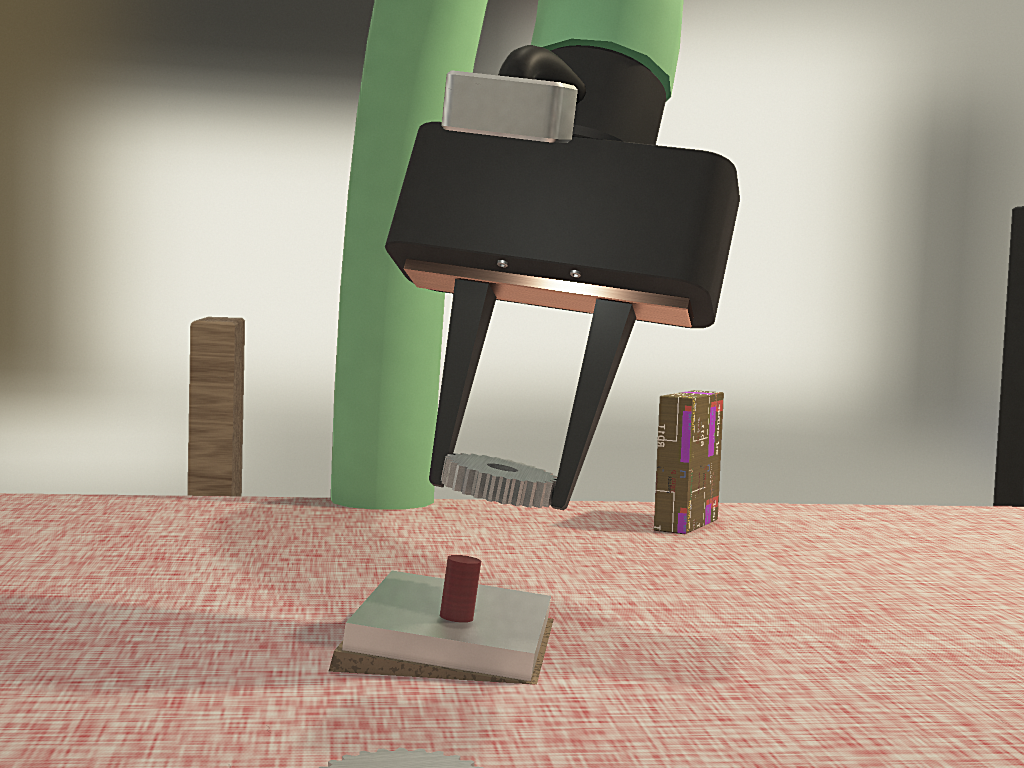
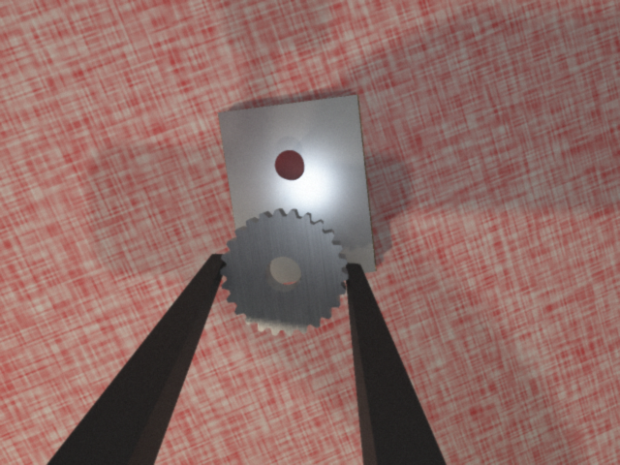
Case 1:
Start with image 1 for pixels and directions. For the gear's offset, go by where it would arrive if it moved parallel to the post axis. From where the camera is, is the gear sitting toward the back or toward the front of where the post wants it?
back

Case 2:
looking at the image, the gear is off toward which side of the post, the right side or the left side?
the right side

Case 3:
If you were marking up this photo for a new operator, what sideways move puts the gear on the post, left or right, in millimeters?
Left, 9.9 mm

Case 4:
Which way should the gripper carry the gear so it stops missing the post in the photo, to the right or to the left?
It should carry it to the left.

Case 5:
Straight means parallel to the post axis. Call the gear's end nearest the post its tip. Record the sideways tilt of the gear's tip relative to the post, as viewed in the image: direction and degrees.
Left, 4°
